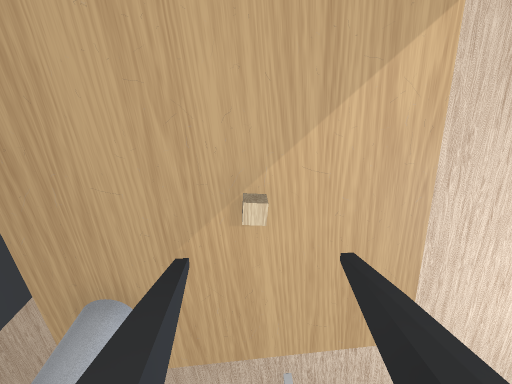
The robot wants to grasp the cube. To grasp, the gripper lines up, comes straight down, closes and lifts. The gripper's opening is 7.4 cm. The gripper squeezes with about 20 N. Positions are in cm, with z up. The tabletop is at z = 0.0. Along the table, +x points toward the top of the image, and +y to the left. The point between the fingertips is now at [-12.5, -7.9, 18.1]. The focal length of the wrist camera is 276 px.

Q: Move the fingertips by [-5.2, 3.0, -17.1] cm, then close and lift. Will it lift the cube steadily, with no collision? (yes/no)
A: no
